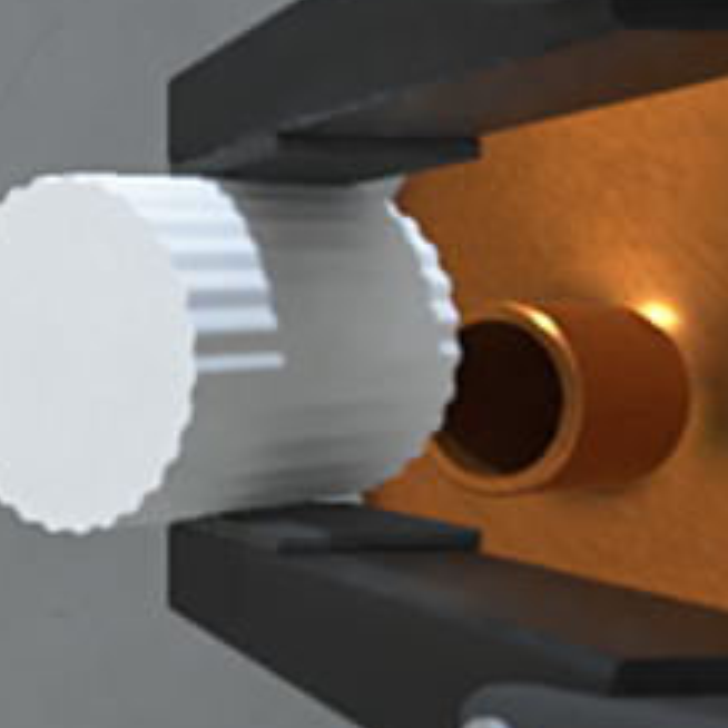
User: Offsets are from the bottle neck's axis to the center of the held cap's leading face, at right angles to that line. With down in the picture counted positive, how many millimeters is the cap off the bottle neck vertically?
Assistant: -4.3 mm
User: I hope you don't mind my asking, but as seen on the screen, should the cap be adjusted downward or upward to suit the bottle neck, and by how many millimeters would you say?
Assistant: Downward, 4.3 mm
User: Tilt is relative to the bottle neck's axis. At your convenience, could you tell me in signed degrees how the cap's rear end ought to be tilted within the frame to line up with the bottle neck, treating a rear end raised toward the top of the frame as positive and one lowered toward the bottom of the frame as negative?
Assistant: +2.0°
